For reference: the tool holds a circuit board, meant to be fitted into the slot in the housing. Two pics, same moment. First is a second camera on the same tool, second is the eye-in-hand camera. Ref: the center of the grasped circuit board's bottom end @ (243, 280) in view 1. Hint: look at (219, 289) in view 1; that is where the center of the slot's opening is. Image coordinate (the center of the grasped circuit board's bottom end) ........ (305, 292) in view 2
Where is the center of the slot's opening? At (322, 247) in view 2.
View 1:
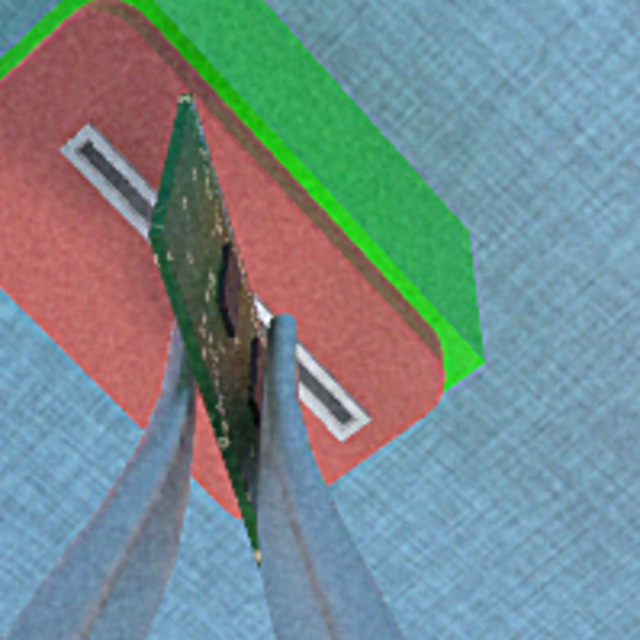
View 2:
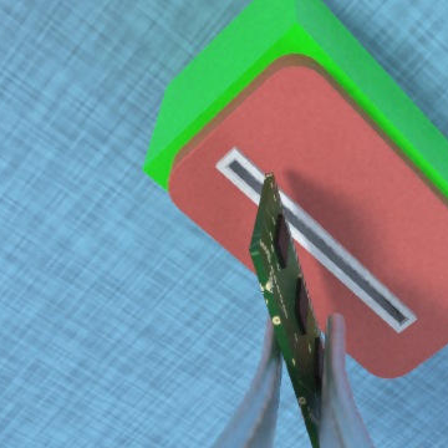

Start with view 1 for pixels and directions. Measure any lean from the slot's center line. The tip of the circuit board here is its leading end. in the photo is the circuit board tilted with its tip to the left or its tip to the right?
left

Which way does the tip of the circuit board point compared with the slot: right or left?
Left

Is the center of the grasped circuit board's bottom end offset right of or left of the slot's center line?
right

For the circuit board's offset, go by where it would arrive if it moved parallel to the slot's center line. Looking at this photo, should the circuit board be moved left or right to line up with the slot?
It should be moved left.

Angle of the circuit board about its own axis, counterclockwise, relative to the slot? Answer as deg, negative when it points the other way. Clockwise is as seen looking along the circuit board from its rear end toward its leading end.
-28

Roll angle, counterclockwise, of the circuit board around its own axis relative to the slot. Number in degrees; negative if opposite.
-28

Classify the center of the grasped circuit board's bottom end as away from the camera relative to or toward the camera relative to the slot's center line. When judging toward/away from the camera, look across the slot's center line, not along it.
toward

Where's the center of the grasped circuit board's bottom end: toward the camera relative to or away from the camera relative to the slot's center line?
toward

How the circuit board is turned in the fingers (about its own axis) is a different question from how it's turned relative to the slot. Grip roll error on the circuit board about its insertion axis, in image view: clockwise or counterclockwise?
counterclockwise

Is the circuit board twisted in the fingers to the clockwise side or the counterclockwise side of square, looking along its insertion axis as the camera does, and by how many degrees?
the counterclockwise side, 19 degrees

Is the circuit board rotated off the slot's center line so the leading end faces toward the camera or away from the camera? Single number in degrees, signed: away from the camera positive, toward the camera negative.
-5

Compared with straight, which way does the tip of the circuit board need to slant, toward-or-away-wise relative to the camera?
Away from the camera
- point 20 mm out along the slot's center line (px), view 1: (199, 350)
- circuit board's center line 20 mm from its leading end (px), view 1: (236, 361)
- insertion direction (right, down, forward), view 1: [0.10, -0.37, 0.92]
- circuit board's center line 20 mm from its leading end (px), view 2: (302, 338)
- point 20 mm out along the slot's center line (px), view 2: (329, 297)
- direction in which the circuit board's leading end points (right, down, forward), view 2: [0.01, -0.42, 0.91]
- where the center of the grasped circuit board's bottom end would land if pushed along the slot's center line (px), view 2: (303, 269)
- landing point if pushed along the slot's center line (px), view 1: (250, 254)

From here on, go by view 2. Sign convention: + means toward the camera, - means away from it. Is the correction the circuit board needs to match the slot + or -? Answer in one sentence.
The correction is +.

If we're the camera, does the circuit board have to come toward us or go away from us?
toward us
